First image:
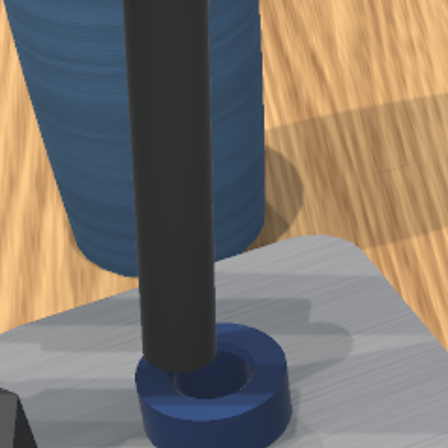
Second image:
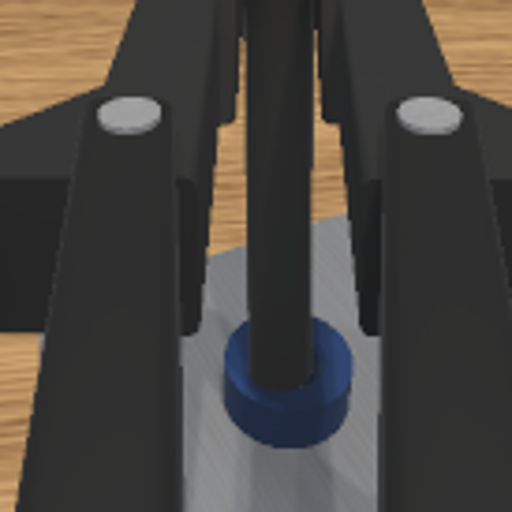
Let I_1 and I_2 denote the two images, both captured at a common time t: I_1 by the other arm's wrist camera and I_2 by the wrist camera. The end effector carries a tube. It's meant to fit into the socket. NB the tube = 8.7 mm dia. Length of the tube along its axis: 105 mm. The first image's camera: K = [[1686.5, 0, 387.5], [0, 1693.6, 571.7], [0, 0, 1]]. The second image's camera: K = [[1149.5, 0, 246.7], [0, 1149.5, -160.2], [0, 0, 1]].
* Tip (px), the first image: (179, 350)
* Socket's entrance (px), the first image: (210, 370)
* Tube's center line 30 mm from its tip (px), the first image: (170, 118)
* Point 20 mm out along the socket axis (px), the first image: (188, 228)
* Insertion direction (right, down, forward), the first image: [0.05, 0.69, 0.72]
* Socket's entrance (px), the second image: (288, 358)
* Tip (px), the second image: (280, 368)
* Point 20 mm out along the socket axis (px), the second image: (298, 243)
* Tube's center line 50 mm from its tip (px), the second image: (278, 33)
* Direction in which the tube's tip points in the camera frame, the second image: [0.01, 0.96, 0.27]
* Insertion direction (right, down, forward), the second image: [-0.05, 0.93, 0.36]
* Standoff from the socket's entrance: 1.8 mm
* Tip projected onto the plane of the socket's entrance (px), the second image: (279, 378)
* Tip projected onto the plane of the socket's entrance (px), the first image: (181, 363)

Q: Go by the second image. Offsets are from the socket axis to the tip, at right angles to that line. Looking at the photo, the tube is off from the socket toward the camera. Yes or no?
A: Yes

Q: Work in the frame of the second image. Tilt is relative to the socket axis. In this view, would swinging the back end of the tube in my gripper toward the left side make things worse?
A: Yes

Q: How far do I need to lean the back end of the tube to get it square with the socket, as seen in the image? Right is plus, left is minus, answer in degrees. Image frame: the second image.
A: 4°

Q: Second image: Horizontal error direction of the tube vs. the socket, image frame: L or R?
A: L

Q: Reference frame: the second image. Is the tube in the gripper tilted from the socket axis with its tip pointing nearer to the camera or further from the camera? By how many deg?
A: Nearer, 5 deg
